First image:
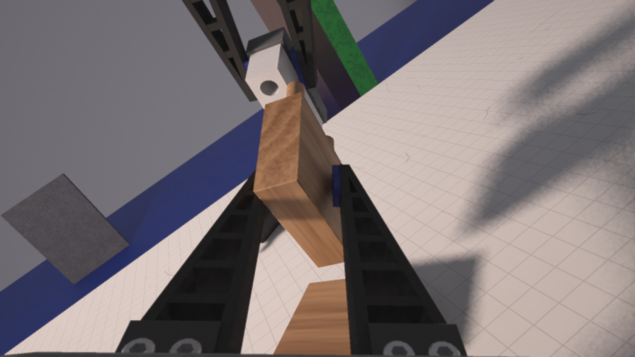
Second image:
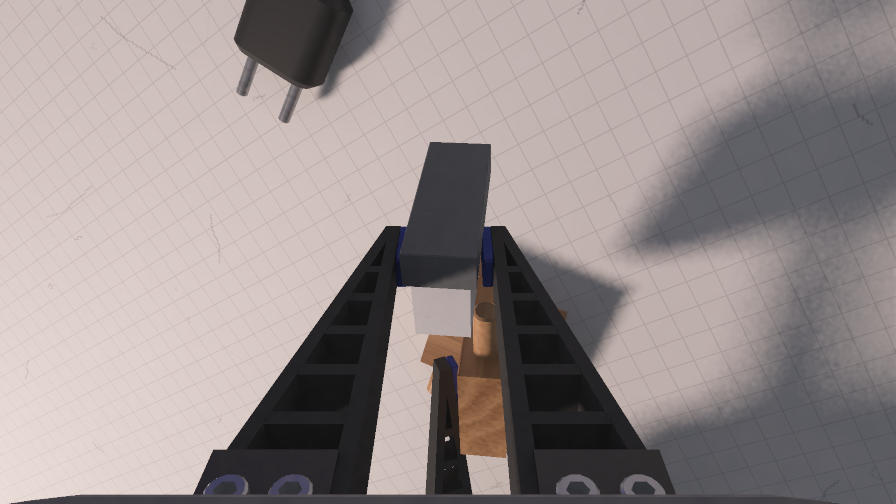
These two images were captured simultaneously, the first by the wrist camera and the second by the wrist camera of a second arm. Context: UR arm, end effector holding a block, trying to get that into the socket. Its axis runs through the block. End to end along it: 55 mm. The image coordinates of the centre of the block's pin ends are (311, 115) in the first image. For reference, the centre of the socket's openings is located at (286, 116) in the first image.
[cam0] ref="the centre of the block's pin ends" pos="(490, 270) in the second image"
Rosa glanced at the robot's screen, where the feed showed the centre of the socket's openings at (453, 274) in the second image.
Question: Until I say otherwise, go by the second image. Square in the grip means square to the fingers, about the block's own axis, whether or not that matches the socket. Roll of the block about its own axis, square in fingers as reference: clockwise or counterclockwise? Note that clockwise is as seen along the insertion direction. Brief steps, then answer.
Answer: Across its tip, its midline runs from (478, 269) to (503, 270)
Square in the fingers, that would run from (479, 272) to (502, 267)
So it's rolled about 24° counterclockwise
Final answer: Counterclockwise
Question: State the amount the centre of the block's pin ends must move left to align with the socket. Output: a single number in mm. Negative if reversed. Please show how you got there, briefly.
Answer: Tip at (490, 270), socket at (453, 274)
Gap along the axis ≈ 0.4 mm
Pushed straight in, it lands at (490, 268)
Its miss has a component of 37.6 px right
Scale that way ≈ 3.77 px/mm
Offset = 37.6 / 3.77 = 10.0 mm
Final answer: 10.0
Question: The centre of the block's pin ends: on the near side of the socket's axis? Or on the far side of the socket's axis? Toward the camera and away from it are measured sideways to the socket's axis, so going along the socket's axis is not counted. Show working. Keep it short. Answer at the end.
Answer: The second image: tip at (490, 270), socket at (453, 274)
The first image: tip at (311, 115), socket at (286, 116)
Let g be the gap along the axis, d the offset away from the second image's camera, and s the offset to the right in the second image
s ≈ 10.0 mm
In the second image it looks -0.9 mm out along the axis: 0.73 g - 0.68 d + 0.03 s = -0.9
In the first image it looks -1.4 mm out along the axis: 0.64 g + 0.69 d - 0.32 s = -1.4
Solving: g = 0.4 mm, d = 2.2 mm
Final answer: Far side
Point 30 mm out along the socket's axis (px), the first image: (281, 170)
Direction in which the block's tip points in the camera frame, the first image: [0.00, -0.76, 0.66]
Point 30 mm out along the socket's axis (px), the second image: (455, 348)
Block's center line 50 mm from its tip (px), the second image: (489, 382)
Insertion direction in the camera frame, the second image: [-0.02, -0.75, -0.66]
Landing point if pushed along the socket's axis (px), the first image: (311, 114)
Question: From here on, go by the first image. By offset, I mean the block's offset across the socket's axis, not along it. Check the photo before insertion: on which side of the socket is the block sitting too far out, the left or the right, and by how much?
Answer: The right, 10.1 mm
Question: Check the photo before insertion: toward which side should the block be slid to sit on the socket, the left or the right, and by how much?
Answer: The left, 10.1 mm
